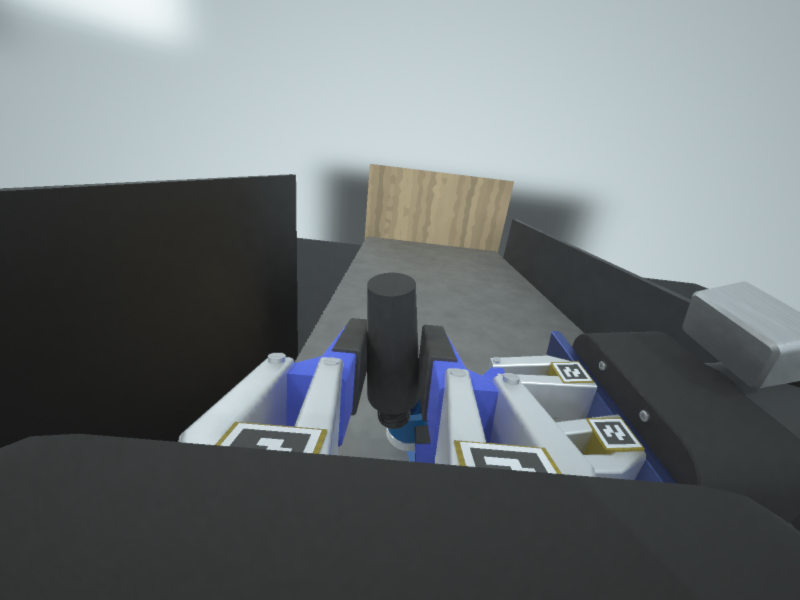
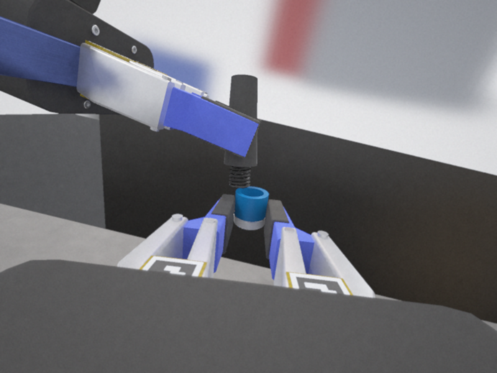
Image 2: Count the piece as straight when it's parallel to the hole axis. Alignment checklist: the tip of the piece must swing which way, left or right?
left
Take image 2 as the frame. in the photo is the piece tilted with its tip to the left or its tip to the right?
right
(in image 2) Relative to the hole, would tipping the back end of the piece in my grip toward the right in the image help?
Yes
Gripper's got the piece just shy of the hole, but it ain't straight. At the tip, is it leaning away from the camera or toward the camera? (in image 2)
Toward
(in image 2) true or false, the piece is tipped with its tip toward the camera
true
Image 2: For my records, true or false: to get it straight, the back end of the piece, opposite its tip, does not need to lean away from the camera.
True
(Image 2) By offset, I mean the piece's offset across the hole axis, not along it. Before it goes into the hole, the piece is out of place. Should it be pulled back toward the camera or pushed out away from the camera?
Pulled back
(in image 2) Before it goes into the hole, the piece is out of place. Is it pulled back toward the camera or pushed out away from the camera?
Pushed out
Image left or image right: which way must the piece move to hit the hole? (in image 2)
Image right
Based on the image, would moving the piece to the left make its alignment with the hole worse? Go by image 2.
Yes
